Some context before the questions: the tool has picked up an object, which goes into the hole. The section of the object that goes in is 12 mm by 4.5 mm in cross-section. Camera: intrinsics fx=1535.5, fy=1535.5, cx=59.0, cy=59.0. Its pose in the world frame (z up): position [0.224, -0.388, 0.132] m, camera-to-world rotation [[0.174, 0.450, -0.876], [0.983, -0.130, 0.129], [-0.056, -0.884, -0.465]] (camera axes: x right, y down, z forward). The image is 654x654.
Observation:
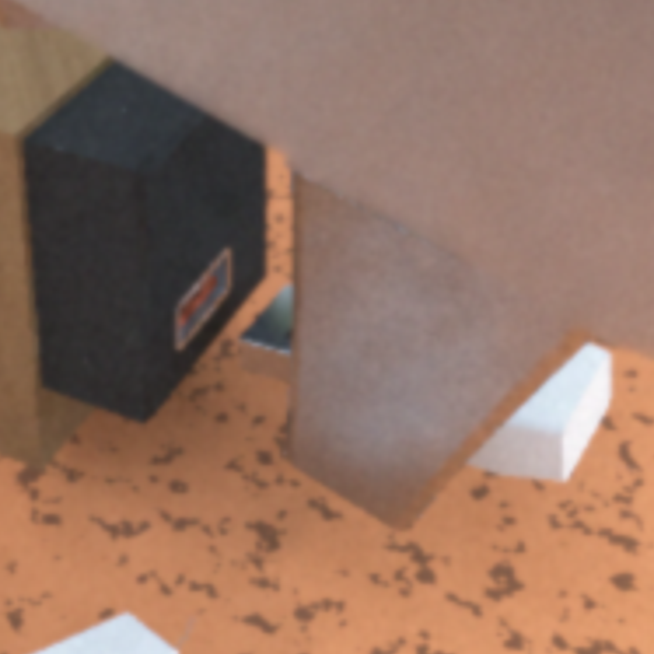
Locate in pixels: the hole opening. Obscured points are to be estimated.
(203, 298)
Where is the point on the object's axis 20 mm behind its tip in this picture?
(425, 370)
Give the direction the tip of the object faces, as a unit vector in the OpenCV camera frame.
[-0.81, -0.15, 0.57]
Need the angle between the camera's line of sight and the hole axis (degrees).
68
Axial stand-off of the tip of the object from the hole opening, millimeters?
7.6 mm
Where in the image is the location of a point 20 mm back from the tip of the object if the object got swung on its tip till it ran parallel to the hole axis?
(429, 377)
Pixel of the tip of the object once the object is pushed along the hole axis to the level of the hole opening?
(204, 307)
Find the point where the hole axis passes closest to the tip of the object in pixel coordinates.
(262, 316)
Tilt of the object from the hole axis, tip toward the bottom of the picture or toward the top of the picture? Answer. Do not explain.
Down
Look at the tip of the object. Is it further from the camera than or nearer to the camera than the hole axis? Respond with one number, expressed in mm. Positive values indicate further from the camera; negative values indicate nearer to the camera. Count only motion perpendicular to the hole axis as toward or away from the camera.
0.9
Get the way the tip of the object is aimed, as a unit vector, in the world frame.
[-0.71, -0.70, -0.09]
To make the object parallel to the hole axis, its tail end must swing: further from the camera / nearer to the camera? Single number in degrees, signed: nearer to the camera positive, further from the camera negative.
-6
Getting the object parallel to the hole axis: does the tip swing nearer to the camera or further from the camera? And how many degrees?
6 degrees nearer
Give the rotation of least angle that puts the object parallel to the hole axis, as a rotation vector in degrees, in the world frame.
[-4, 3, 4]
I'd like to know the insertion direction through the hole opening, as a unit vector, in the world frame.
[-0.66, -0.75, 0.00]
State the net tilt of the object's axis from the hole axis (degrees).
6
